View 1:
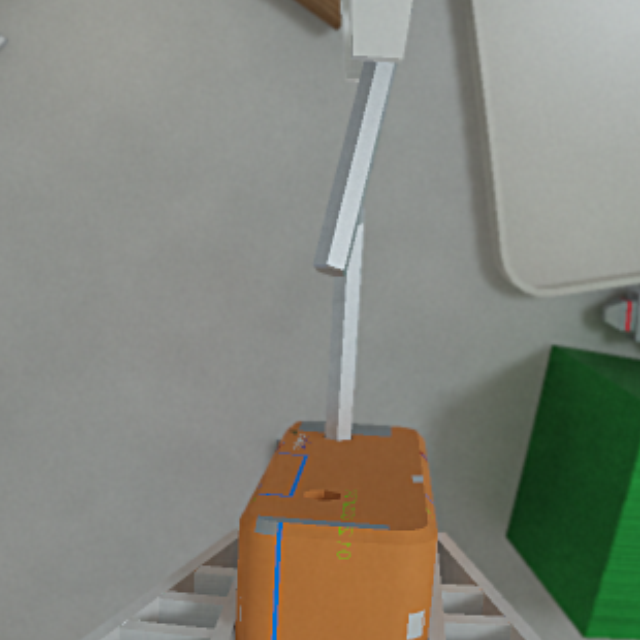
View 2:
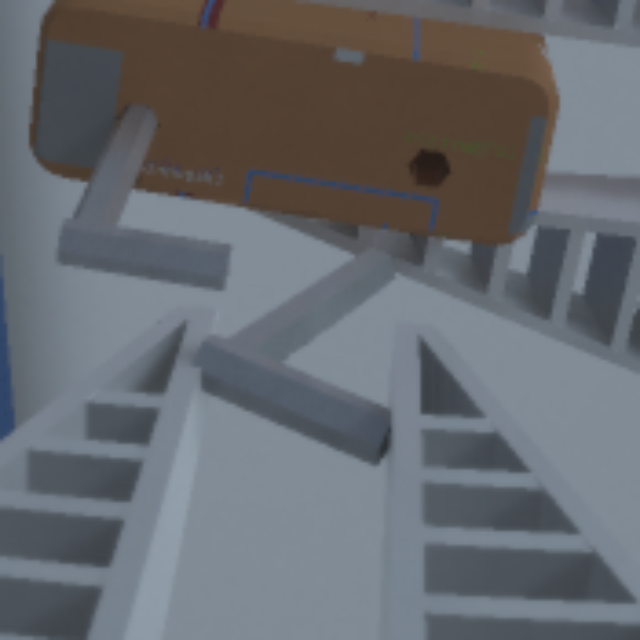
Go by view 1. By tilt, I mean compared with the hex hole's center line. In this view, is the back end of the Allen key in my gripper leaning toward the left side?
No
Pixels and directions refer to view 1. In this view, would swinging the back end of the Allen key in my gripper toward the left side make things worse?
No
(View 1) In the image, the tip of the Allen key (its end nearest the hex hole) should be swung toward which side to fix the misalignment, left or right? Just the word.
right
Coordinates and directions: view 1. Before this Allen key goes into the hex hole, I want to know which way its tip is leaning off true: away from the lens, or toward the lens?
Toward the lens
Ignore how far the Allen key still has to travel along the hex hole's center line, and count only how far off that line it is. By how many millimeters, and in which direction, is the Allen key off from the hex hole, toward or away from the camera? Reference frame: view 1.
5.3 mm away from the camera
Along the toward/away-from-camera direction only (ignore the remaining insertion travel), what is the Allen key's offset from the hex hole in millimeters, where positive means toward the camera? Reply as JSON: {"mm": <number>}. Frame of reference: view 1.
{"mm": -5.3}
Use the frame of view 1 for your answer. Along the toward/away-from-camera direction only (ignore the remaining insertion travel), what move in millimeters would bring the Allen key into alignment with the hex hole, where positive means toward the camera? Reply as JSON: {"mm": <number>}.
{"mm": 5.3}
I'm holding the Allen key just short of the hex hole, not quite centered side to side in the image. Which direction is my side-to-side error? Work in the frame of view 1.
Leftward.
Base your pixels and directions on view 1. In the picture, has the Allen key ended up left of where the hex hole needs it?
Yes
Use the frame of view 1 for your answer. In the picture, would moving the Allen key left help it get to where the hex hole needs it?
No
